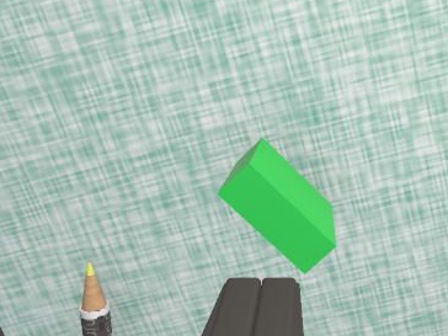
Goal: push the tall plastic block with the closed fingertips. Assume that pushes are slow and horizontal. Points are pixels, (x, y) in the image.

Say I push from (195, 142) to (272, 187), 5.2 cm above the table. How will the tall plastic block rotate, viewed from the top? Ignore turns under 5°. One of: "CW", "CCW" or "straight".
CW

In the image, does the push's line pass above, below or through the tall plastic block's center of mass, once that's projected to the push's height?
Above it

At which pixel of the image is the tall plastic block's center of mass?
(282, 200)

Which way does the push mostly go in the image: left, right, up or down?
right
